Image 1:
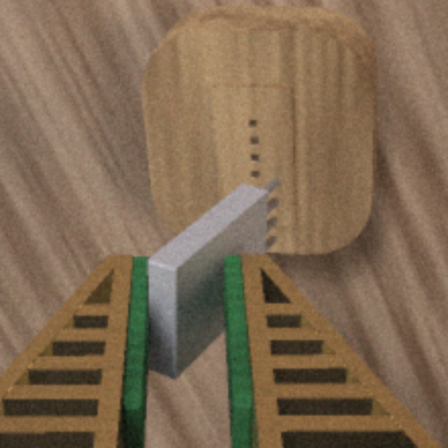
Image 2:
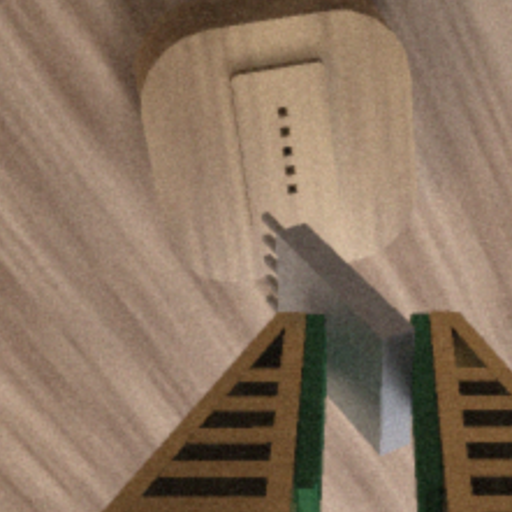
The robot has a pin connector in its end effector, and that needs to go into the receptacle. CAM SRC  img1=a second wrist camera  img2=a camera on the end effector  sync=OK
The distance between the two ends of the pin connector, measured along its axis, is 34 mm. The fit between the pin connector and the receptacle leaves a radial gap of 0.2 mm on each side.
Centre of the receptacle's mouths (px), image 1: (254,158)
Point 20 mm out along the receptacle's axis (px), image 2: (310,213)
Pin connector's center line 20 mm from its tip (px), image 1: (212,275)
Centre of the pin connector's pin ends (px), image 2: (267,257)
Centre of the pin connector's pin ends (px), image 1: (274,219)

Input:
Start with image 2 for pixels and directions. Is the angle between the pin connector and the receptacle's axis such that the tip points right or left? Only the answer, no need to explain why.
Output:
Left

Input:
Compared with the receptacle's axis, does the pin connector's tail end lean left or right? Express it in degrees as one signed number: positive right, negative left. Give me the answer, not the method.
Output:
18
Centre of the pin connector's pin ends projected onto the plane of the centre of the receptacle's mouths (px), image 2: (242,172)

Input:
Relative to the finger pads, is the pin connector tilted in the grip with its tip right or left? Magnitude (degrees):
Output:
32 deg left
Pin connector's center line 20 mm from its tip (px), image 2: (338,332)
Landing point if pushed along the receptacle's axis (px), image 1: (295,148)

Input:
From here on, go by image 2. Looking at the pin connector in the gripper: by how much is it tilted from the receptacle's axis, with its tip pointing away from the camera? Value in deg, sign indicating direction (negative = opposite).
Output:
-6

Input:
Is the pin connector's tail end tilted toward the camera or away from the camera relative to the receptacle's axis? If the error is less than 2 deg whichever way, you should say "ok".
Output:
Away

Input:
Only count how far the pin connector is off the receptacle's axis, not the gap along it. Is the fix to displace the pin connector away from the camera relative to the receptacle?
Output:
No
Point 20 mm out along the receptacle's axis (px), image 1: (235,211)
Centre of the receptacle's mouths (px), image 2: (287,151)
